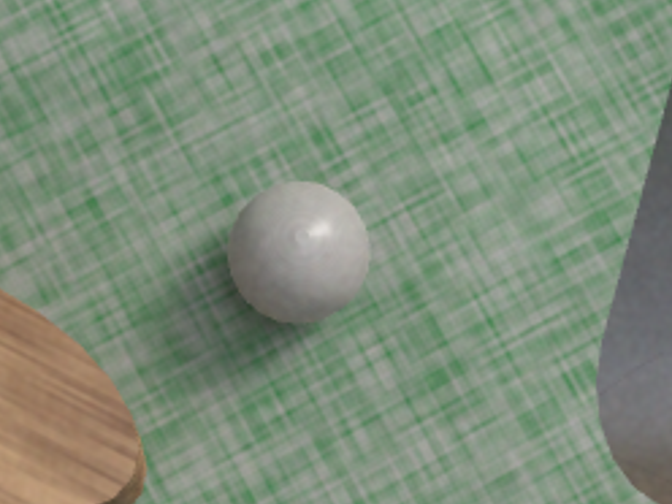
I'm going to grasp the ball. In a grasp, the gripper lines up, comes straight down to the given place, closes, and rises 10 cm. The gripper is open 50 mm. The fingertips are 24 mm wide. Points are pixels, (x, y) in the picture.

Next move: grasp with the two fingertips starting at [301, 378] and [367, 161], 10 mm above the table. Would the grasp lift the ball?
Yes.
